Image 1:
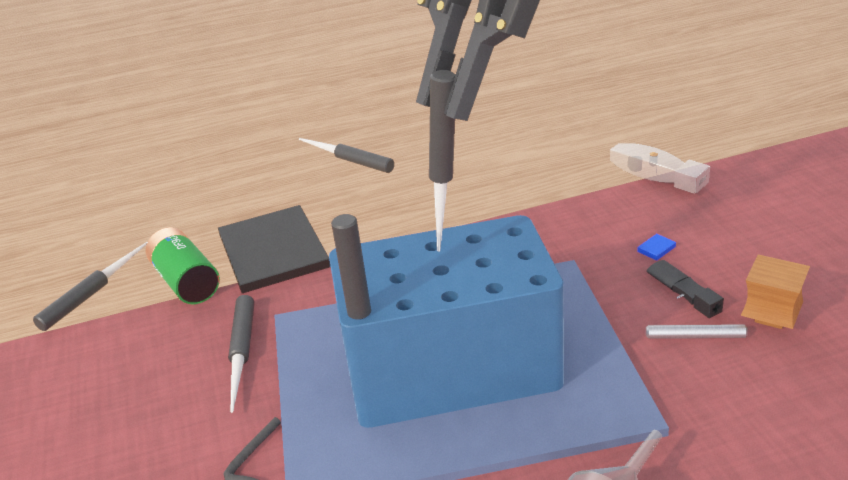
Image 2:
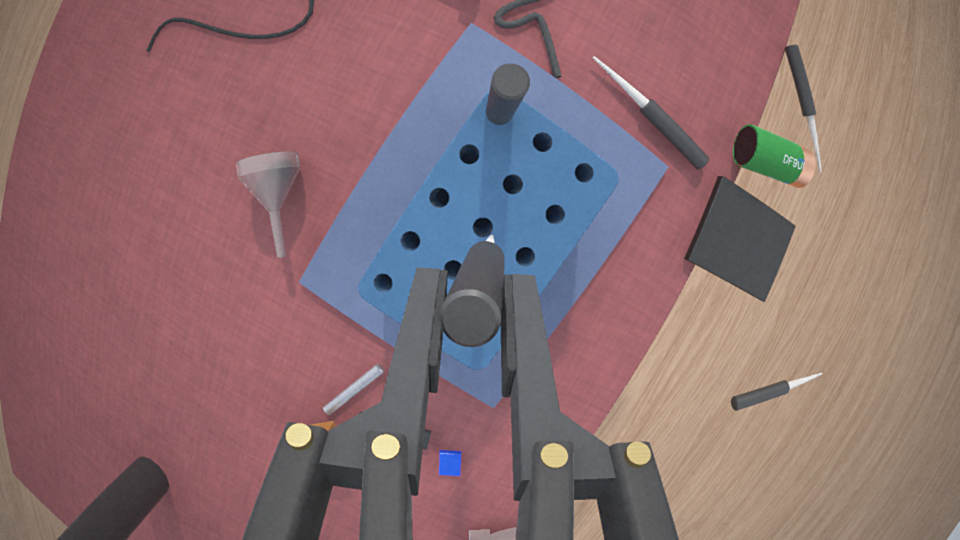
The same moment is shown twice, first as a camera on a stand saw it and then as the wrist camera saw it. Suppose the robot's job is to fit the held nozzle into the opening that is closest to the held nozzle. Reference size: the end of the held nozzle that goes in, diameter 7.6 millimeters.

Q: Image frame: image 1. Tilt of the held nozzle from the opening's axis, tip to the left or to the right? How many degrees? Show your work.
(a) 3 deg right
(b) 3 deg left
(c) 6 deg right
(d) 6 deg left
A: Tip at (438, 250)
50 mm back along its center line: (440, 175)
If it were straight, that would be at (431, 174)
The difference has a component of 9.6 px to the right
At about 1.87 px/mm, that's 9.6 / 1.87 = 5.1 mm
Its tail end leans asin(5.1 / 50) = 6° that way, so its tip points to the left
Answer: d
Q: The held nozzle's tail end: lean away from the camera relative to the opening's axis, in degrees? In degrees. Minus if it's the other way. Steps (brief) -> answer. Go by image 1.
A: Tip at (438, 250)
50 mm back along its center line: (440, 175)
If it were straight, that would be at (431, 174)
The difference has a component of 1.4 px nearer to the camera
At about 0.94 px/mm, that's 1.4 / 0.94 = 1.5 mm
Its tail end leans asin(1.5 / 50) = 2° that way, so its tip points further from the camera
Answer: -2
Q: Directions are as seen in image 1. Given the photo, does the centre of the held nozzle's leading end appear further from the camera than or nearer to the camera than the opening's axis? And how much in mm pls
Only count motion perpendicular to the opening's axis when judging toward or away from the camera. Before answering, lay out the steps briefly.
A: Tip at (438, 250), opening at (440, 270)
Gap along the axis ≈ 10.4 mm
Pushed straight in, it lands at (440, 265)
Its miss has a component of 5.1 px further from the camera
Scale that way ≈ 1.03 px/mm
Offset = 5.1 / 1.03 = 5.0 mm
Answer: 5.0 mm further
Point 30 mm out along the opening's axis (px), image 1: (436, 226)
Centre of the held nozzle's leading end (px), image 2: (491, 236)
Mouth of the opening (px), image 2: (482, 227)
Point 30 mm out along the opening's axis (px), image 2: (484, 233)
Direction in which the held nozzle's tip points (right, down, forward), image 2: [0.07, -0.24, 0.97]
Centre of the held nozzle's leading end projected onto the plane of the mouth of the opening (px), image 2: (490, 234)
